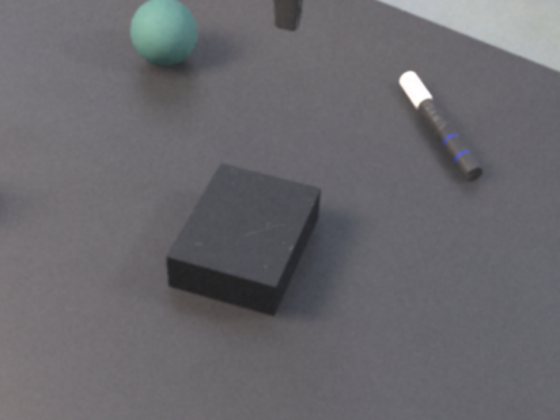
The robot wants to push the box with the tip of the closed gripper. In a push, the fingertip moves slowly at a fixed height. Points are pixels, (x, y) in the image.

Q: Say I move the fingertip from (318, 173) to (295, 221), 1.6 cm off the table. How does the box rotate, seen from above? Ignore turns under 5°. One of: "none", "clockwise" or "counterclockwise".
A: clockwise
